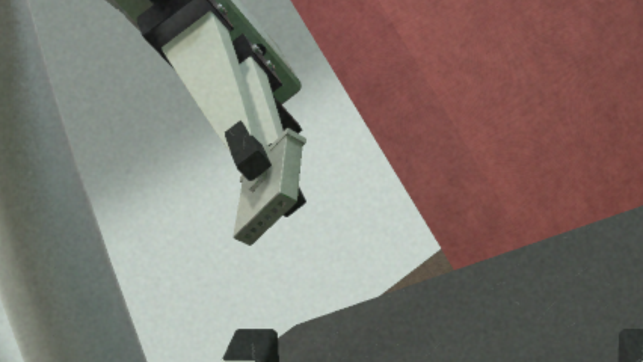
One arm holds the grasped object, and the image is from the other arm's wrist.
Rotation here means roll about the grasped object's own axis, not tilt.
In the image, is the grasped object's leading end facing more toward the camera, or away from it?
Toward

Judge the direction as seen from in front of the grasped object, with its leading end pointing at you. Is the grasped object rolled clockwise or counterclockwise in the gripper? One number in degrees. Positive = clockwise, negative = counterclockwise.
-20

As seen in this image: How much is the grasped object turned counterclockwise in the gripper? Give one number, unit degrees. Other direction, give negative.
20

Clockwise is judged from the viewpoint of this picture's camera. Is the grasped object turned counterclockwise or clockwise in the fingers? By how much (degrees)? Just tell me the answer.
20° counterclockwise
